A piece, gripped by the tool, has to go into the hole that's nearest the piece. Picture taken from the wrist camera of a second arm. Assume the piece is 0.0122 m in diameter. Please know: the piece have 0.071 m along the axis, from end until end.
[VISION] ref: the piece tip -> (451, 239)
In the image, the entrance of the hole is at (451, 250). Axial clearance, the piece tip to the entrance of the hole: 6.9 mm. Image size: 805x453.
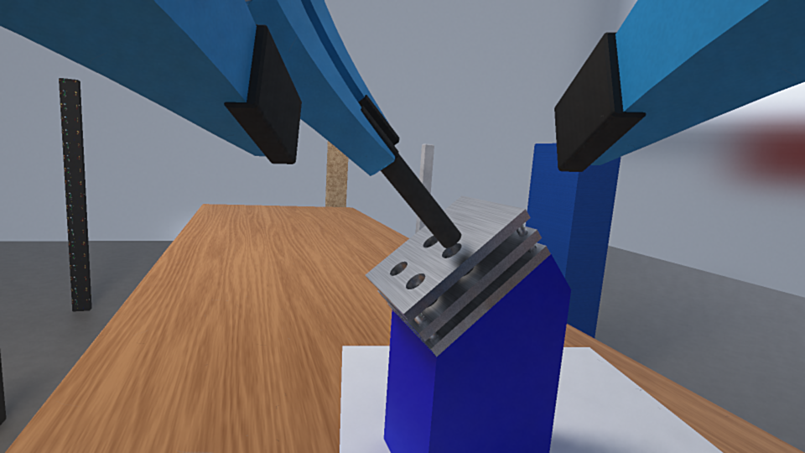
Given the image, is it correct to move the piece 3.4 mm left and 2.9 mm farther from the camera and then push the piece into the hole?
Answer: No. Tilt the piece's back end 5 deg right and 5 deg farther from the camera, pivoting on its tip. Then make that move, and push it straight in.
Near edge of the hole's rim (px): (454, 255)
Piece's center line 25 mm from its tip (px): (425, 206)
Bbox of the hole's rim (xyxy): [441, 243, 461, 258]
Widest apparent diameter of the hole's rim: 23 px
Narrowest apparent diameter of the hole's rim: 10 px
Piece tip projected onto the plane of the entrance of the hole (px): (458, 249)
